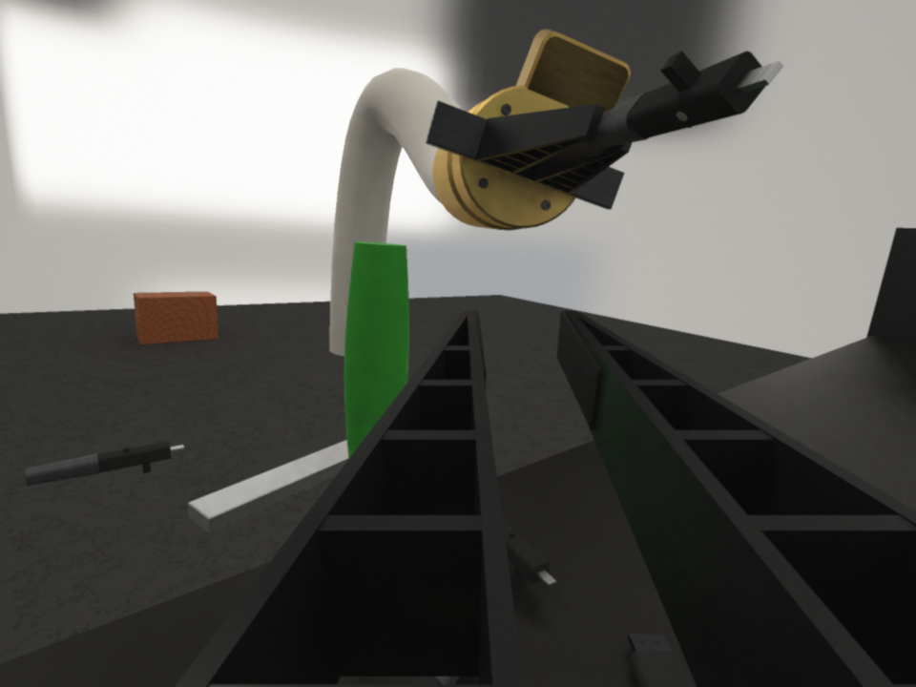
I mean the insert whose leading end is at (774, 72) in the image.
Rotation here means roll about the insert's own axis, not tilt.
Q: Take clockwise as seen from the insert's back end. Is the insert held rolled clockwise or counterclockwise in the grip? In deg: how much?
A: Counterclockwise, 20 deg
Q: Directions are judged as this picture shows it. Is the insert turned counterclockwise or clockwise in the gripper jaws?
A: Clockwise
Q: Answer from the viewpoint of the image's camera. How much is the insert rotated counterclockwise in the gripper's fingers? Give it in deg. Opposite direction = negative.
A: -20
